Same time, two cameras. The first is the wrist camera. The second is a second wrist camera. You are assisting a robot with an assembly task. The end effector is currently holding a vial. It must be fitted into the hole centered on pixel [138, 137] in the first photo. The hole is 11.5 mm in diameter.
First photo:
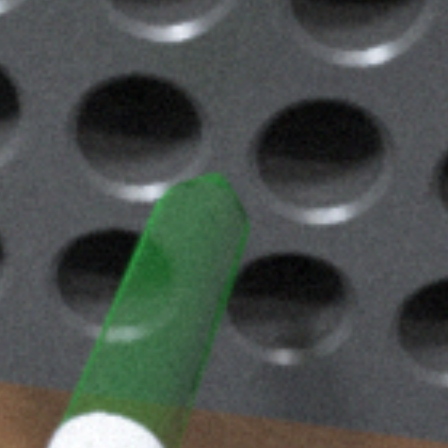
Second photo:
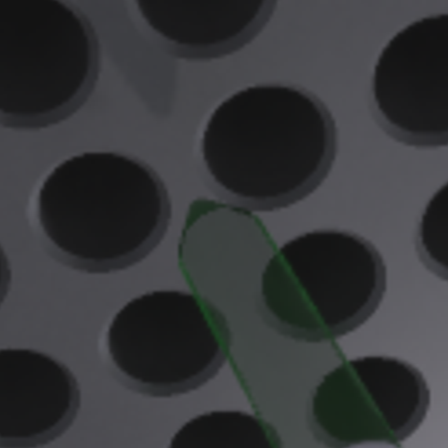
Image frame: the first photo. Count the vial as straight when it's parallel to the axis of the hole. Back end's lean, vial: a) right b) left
b

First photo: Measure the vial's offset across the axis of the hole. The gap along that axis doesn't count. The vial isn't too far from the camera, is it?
Yes, it is.

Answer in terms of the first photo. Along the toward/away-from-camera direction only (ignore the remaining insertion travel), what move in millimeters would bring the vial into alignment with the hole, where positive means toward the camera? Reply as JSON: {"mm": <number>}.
{"mm": 0.9}

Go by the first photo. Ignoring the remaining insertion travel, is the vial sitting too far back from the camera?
Yes.

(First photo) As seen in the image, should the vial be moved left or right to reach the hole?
Left

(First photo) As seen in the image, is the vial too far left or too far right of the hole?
Too far right

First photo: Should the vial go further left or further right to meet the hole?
left

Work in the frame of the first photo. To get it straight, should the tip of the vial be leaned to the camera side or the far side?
Lean it 3° to the camera side.
